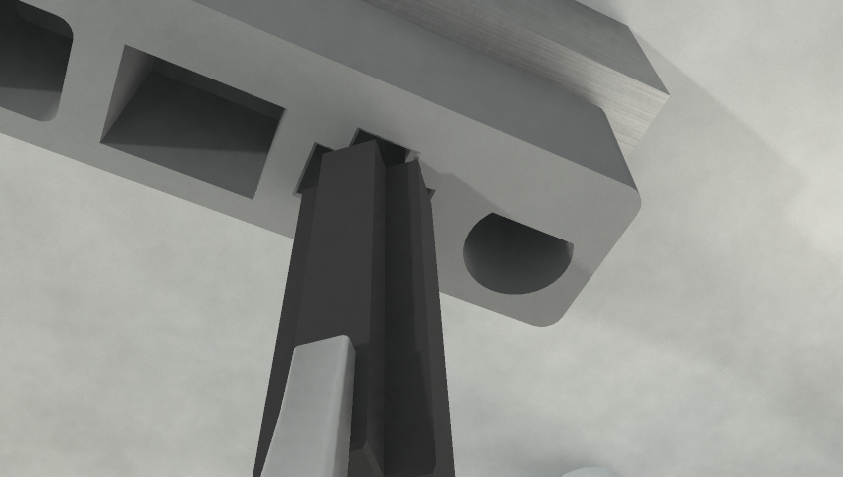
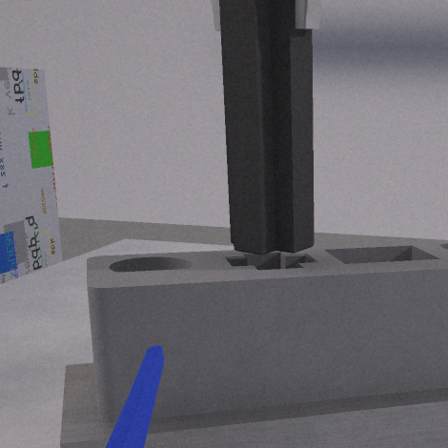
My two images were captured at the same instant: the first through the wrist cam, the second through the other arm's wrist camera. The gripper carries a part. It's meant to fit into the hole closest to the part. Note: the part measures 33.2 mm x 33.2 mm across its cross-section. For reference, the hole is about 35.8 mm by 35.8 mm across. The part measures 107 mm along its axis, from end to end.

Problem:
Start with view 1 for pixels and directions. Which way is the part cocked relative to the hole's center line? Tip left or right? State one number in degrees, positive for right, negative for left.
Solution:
-2
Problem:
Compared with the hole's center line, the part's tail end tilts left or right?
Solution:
Right
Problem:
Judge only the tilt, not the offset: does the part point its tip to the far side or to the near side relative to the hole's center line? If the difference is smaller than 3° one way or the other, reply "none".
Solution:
none
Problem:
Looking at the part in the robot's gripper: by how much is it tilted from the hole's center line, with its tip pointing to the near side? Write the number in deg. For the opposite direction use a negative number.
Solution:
-1
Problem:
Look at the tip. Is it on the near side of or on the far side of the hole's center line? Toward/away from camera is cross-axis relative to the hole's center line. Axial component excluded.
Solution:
Near side
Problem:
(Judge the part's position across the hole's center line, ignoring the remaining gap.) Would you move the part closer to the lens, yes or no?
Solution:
No
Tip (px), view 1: [368, 195]
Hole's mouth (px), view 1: [364, 192]
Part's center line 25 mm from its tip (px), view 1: [366, 245]
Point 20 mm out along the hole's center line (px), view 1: [359, 231]
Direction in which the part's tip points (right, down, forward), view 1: [-0.03, -0.56, 0.83]
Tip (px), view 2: [272, 245]
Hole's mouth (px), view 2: [270, 259]
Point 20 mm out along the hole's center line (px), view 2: [270, 213]
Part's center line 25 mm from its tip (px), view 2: [270, 186]
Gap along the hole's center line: 7 mm
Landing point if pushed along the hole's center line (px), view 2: [272, 261]
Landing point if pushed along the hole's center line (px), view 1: [369, 183]
